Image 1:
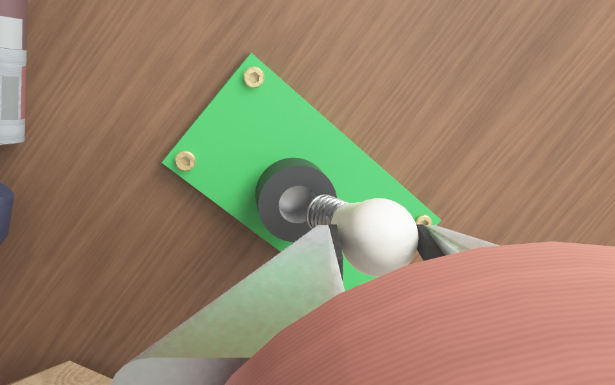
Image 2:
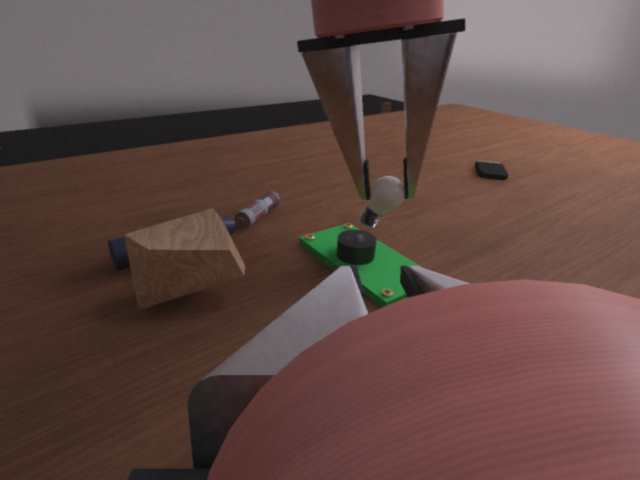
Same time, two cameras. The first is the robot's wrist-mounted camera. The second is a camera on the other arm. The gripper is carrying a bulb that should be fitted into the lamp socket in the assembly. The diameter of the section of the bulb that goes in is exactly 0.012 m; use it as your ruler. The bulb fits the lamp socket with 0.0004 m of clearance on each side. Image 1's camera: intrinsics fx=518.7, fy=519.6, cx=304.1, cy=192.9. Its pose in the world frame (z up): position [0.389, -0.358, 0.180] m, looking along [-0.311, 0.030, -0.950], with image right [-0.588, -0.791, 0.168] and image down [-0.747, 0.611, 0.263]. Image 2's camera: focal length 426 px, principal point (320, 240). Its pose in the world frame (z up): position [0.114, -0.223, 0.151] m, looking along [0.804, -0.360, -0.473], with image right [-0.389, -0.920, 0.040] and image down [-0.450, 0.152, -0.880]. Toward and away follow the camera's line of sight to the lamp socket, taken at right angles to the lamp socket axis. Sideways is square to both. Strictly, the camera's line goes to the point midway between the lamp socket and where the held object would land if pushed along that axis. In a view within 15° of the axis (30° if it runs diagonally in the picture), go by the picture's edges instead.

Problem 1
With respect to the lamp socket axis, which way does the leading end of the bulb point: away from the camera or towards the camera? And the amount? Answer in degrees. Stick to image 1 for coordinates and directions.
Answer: Towards, 16 deg
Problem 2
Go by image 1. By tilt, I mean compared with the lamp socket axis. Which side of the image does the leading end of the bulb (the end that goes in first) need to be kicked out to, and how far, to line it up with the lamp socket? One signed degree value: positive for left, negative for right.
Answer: -23°
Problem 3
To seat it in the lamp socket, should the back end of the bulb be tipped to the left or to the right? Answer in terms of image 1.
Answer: left
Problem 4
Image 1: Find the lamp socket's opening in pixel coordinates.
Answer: (298, 204)
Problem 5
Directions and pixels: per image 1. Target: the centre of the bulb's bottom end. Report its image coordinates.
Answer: (320, 212)
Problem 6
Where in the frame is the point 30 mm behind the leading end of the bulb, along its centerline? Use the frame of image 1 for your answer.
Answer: (391, 242)
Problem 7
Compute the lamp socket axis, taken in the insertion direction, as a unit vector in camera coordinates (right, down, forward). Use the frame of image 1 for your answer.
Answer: [-0.17, -0.26, 0.95]
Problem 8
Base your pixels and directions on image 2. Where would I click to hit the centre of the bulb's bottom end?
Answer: (366, 222)
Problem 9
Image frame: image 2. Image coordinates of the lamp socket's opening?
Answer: (357, 238)
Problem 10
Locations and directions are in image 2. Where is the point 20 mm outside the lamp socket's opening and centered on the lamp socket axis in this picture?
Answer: (359, 211)
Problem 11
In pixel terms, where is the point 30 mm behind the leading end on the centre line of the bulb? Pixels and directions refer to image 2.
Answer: (392, 187)
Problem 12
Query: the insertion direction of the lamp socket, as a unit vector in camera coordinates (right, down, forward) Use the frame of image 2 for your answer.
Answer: [-0.04, 0.88, 0.47]
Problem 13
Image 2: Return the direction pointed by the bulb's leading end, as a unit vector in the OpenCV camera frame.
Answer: [-0.47, 0.70, 0.53]
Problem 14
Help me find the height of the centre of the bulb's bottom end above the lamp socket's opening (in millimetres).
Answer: 12.3 mm
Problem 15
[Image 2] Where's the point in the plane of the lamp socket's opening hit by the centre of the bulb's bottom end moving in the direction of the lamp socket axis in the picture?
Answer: (364, 238)
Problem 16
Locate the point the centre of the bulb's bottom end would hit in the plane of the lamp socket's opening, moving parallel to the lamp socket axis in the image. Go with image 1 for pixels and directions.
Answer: (313, 201)
